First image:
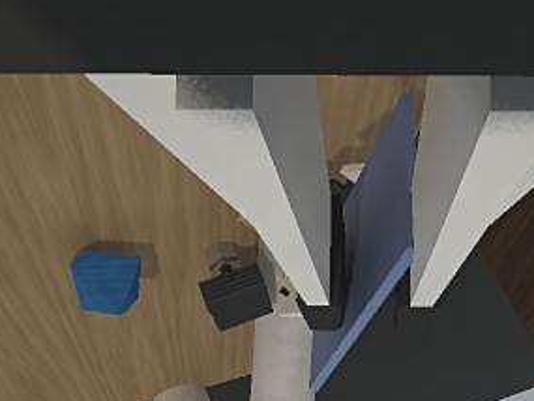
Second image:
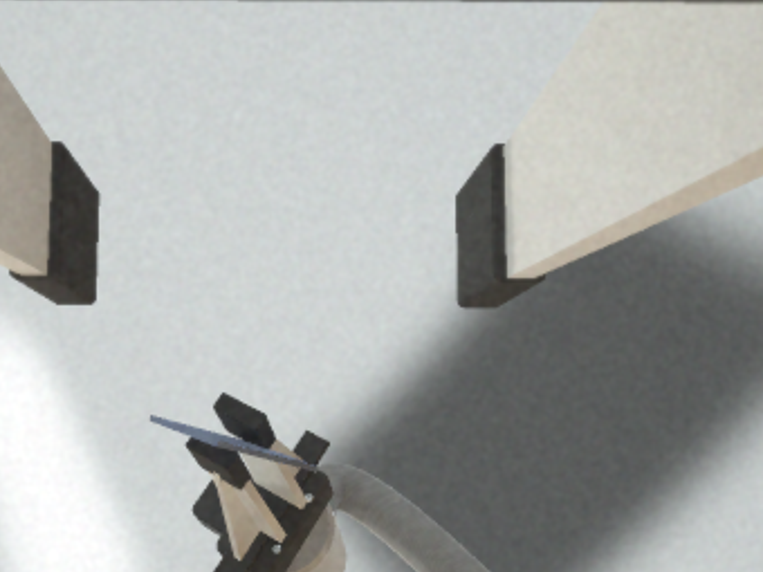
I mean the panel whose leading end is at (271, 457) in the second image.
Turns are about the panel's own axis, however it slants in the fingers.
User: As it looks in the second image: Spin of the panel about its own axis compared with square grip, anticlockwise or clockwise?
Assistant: anticlockwise
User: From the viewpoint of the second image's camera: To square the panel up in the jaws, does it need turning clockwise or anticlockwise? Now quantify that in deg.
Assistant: 23.1° clockwise
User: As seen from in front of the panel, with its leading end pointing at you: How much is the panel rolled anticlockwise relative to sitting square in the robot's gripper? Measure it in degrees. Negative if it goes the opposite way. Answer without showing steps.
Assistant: 23.1
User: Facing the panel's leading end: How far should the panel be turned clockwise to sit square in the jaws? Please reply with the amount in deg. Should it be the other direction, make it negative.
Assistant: 23.1
